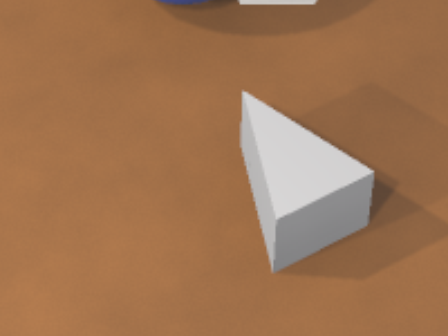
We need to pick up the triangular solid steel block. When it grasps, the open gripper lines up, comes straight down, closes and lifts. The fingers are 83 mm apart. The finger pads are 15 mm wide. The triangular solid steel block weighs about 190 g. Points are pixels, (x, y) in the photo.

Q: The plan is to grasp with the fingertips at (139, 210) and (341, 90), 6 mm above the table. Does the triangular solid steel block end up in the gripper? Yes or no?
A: Yes
